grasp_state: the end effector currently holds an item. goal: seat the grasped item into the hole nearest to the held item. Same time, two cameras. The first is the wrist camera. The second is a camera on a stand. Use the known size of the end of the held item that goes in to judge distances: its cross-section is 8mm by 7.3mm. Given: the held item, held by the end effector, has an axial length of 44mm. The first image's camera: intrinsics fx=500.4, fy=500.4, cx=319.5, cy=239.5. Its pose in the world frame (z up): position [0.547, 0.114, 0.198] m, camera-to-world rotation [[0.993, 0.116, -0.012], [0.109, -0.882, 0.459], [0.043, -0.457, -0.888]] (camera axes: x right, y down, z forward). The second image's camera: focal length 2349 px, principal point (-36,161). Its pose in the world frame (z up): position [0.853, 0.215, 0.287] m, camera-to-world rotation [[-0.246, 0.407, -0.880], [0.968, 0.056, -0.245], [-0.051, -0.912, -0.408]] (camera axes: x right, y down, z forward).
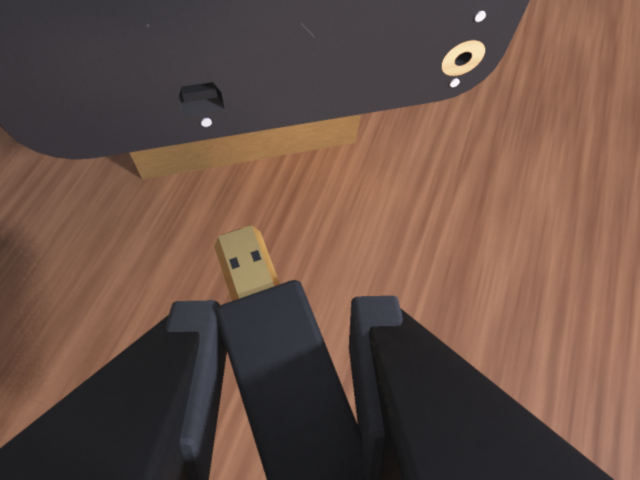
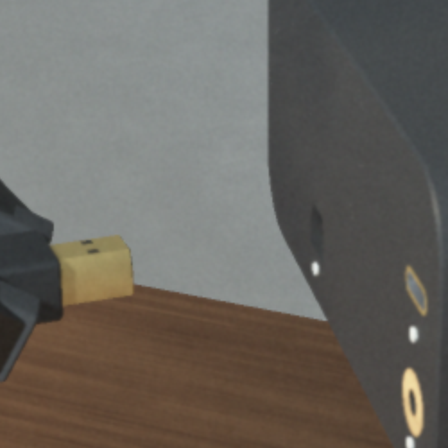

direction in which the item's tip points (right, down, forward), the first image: [-0.36, -0.84, 0.41]
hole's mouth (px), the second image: (317,231)
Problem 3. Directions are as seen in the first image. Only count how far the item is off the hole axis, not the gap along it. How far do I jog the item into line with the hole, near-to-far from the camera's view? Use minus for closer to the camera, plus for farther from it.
-1.5 mm
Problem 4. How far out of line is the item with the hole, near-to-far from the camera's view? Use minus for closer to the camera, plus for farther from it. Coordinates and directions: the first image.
+1.5 mm
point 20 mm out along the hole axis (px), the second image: (191,242)
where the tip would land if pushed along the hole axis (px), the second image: (319,245)
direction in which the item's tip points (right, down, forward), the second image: [0.97, -0.14, 0.19]
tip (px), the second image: (126,262)
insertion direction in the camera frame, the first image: [-0.24, -0.87, 0.43]
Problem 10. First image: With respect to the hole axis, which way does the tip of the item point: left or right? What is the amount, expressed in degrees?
7.4° left
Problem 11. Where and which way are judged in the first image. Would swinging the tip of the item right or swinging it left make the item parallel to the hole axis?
right
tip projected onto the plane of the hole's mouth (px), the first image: (210,103)
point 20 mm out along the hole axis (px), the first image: (216,184)
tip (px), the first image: (237,239)
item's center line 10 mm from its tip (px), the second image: (64,272)
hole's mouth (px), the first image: (200,98)
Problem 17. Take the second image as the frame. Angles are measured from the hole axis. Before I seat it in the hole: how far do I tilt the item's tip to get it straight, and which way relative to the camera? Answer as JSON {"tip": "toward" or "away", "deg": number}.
{"tip": "toward", "deg": 6.6}
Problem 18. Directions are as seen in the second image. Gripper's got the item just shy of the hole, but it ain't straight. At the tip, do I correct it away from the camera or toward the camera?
Toward
